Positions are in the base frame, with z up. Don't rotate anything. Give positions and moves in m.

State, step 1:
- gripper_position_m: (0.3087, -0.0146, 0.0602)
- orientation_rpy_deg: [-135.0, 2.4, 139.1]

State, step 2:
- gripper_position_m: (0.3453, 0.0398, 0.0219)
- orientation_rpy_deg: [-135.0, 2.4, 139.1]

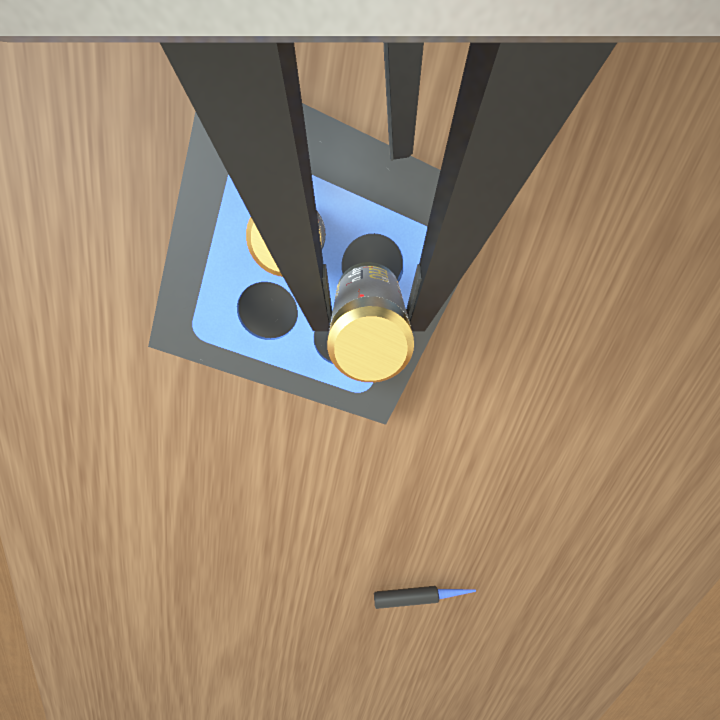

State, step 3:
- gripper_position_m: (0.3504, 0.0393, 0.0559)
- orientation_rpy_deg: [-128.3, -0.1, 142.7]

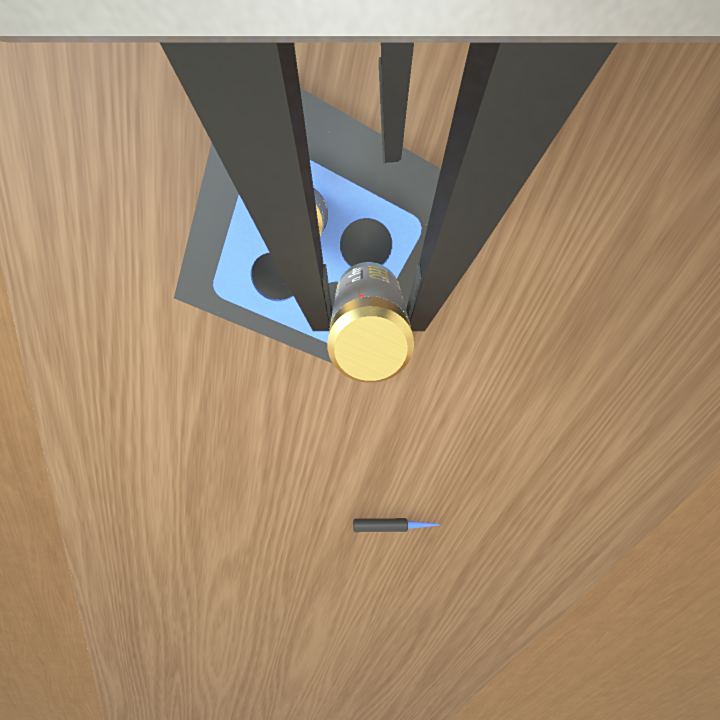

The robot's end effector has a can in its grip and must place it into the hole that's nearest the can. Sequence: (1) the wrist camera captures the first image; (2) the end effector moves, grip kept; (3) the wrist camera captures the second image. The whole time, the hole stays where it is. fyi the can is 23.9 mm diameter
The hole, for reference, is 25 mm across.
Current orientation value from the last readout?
[-128.3, -0.1, 142.7]

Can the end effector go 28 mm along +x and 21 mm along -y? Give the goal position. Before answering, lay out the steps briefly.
Now at (0.3504, 0.0393, 0.0559)
Move by (0.0280, -0.0210, 0.0000)
x: 0.3504 + 0.0280 = 0.3784
y: 0.0393 - 0.0210 = 0.0183
z: 0.0559 + 0.0000 = 0.0559
=> (0.3784, 0.0183, 0.0559)

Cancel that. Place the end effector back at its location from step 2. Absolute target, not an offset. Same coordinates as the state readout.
(0.3453, 0.0398, 0.0219)
